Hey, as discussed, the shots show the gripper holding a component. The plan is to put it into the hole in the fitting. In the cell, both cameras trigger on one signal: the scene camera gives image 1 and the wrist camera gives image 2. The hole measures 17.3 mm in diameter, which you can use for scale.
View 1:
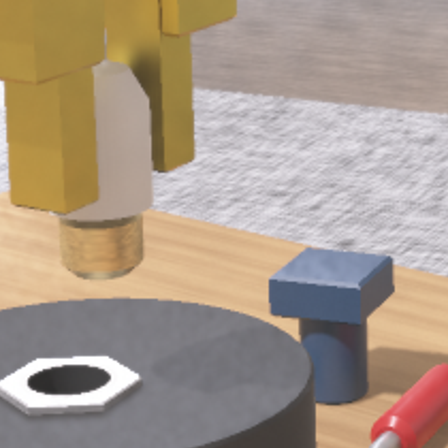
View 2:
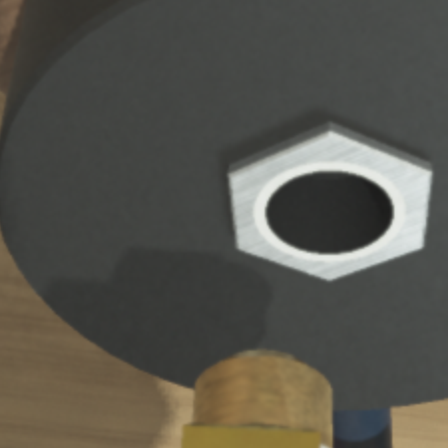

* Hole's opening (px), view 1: [68, 380]
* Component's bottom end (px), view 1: [102, 270]
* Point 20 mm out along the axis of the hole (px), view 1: [64, 287]
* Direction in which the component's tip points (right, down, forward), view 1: [0.01, 0.97, 0.24]
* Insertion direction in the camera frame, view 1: [0.01, 0.97, 0.24]
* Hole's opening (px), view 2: [329, 214]
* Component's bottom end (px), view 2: [263, 375]
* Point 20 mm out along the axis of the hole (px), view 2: [329, 339]
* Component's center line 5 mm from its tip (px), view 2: [262, 410]
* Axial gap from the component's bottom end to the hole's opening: 24.0 mm
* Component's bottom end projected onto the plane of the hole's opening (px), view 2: [269, 224]
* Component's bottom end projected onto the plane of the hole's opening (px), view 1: [108, 382]
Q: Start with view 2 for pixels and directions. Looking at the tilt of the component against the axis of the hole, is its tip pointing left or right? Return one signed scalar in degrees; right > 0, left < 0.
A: 0
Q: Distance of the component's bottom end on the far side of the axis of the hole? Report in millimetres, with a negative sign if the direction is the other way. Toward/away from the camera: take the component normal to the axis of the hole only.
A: 2.3
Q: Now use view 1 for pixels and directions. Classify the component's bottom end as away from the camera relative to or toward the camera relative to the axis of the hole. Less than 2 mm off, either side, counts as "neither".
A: Toward
